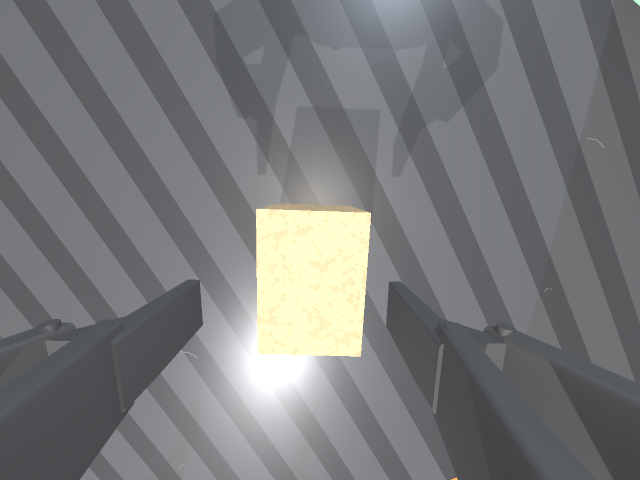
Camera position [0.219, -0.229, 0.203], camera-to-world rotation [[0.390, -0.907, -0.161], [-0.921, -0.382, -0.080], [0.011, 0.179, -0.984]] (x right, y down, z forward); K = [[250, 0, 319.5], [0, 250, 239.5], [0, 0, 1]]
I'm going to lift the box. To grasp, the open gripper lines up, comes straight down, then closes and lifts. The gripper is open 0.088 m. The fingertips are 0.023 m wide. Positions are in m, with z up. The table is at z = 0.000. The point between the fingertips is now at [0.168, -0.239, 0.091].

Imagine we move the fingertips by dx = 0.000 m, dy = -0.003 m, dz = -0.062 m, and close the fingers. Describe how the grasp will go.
It's held firmly, and lifts cleanly.

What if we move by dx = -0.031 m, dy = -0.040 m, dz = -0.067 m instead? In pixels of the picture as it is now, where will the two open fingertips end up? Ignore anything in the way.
[277, 319] and [392, 320]

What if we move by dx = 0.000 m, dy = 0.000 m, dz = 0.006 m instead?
[195, 308] and [390, 309]

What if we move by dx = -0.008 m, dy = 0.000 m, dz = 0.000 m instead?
[196, 317] and [380, 318]

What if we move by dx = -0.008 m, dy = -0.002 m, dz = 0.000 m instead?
[200, 318] and [383, 320]
